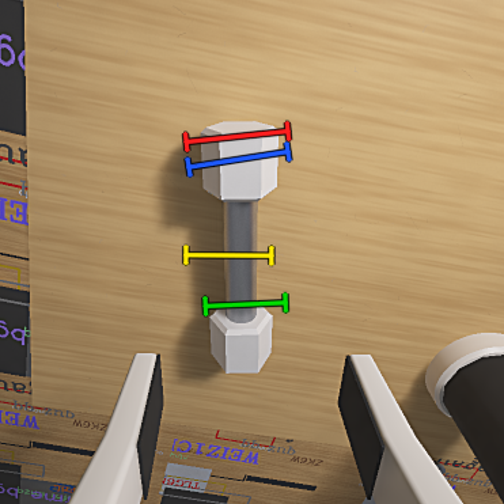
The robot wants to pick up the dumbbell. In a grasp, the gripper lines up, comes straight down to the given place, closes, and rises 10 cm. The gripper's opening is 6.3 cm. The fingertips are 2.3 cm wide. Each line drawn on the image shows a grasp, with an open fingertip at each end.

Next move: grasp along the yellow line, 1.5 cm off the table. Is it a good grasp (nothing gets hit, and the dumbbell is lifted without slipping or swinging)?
Yes
